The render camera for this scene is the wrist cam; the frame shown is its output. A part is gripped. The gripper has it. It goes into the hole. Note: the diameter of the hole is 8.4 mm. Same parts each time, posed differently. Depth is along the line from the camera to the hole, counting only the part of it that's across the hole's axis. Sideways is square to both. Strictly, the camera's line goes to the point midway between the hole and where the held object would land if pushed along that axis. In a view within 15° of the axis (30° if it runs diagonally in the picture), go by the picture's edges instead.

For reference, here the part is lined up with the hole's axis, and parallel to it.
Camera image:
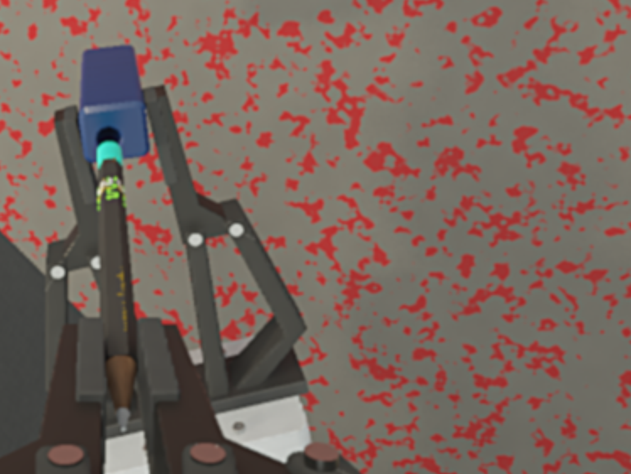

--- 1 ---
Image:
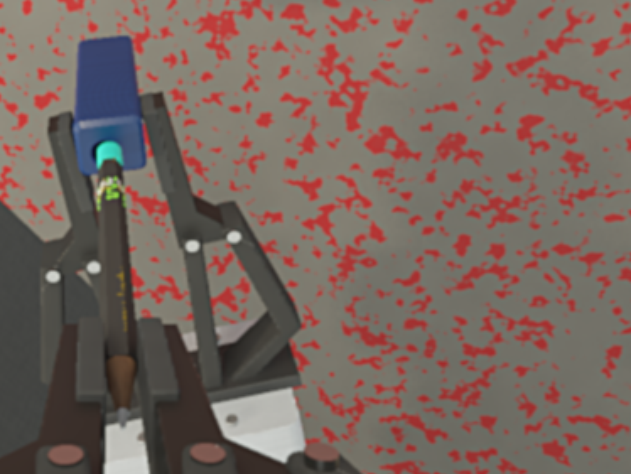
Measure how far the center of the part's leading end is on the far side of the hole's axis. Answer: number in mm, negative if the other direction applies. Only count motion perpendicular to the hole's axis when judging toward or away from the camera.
-1.4

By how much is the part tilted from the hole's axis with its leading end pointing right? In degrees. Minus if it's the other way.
0

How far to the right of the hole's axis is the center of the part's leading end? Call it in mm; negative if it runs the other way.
1.6

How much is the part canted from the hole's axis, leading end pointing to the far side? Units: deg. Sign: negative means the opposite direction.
7

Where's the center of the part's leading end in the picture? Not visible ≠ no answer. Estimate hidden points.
[109, 152]

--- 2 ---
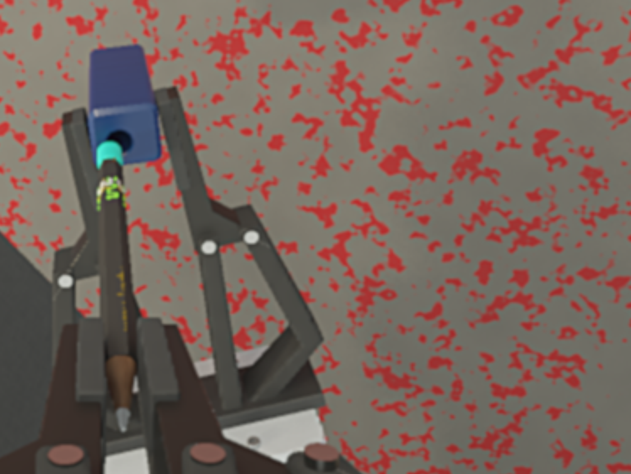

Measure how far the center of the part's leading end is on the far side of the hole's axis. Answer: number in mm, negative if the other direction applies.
2.9

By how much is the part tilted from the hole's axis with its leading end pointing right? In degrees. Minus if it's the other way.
0

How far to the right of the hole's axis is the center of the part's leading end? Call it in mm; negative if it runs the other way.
-3.4

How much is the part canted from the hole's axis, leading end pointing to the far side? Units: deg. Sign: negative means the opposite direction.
0

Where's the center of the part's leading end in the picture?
[109, 152]

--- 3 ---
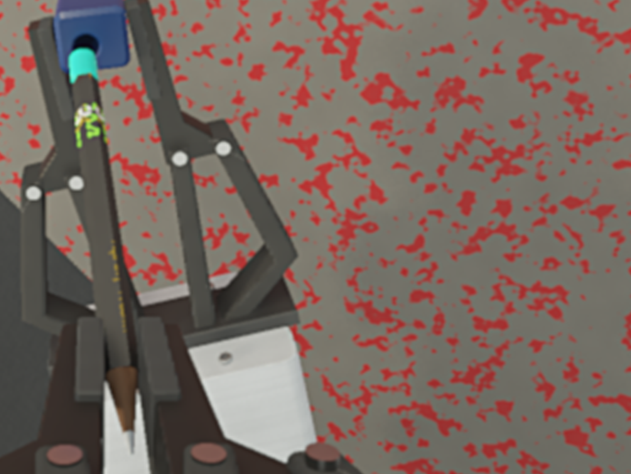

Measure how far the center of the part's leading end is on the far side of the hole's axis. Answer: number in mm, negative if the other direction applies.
0.8

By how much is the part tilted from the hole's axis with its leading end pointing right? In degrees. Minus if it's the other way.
-6

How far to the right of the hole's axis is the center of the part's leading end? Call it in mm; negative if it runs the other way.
-1.1

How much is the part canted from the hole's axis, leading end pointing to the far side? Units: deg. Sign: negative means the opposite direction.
-19

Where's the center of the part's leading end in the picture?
[82, 57]

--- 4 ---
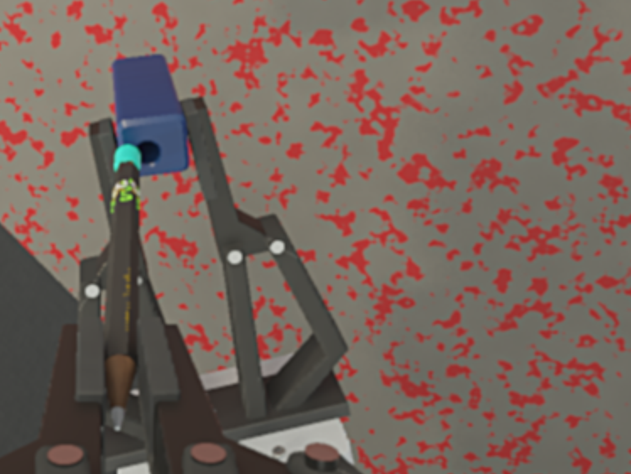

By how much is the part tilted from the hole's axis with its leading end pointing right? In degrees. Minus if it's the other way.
3

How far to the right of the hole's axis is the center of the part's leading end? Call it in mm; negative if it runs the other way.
-6.4

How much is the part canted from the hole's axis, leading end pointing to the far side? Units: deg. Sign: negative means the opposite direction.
1

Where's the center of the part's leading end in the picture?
[127, 155]

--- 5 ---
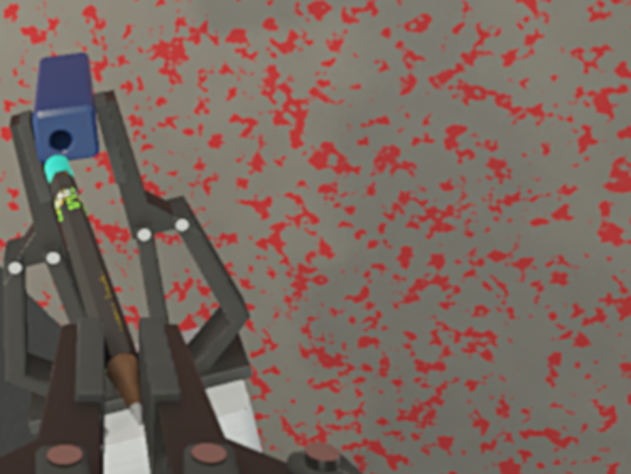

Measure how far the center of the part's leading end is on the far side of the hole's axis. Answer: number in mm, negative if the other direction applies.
-4.0

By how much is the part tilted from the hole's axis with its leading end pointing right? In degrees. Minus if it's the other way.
-8

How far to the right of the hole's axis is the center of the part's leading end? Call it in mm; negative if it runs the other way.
-1.1

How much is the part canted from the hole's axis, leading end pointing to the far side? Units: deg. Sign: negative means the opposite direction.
2

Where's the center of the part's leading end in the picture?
[57, 165]

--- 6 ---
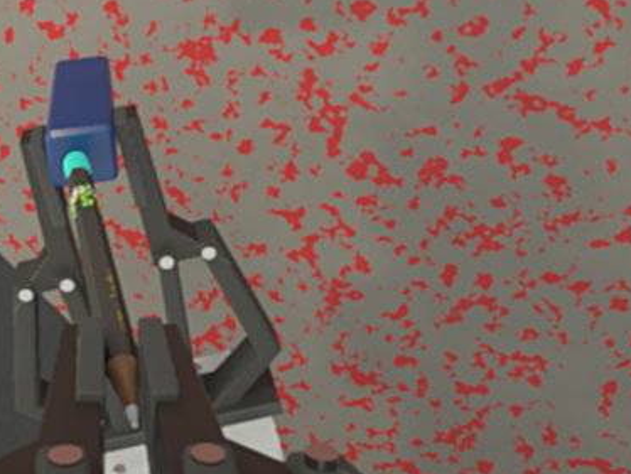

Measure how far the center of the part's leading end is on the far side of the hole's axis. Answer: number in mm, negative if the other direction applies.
-1.5

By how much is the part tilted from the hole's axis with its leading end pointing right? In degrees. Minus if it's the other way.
-6

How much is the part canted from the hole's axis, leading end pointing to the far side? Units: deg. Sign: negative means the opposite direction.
4

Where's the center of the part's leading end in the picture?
[75, 161]

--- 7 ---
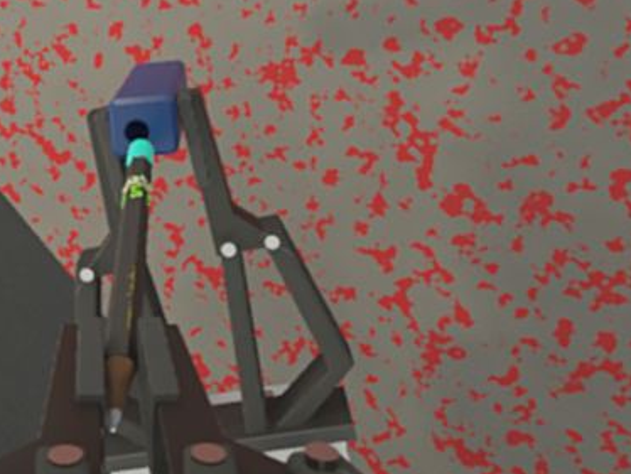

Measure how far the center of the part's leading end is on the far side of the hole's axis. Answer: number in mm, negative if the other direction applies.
1.8

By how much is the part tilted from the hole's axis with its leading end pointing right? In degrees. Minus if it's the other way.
-6

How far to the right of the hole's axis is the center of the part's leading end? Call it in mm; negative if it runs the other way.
3.5

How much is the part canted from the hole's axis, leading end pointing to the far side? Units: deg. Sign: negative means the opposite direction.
-6

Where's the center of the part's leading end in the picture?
[141, 149]
